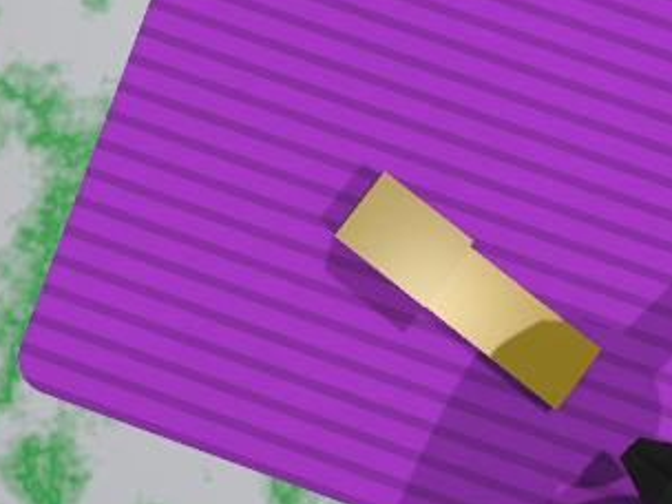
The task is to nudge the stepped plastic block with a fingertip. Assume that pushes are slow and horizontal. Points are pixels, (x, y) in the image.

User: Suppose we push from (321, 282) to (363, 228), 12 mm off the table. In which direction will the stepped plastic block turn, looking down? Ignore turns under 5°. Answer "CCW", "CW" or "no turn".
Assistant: CW
